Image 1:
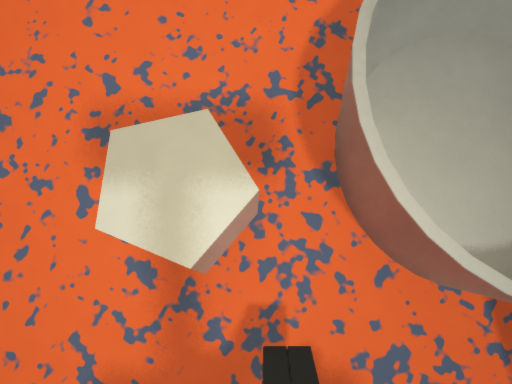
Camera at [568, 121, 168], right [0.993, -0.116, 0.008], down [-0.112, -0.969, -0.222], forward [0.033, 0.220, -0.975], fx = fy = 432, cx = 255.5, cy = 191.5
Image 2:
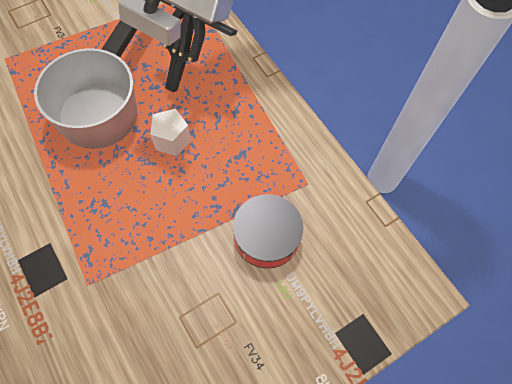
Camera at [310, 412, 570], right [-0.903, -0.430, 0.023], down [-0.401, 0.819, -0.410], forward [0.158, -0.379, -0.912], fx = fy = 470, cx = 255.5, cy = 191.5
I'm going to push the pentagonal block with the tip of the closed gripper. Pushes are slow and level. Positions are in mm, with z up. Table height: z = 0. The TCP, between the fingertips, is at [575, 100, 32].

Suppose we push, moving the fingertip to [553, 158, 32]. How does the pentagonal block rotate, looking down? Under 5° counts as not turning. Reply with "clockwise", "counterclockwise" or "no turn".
counterclockwise
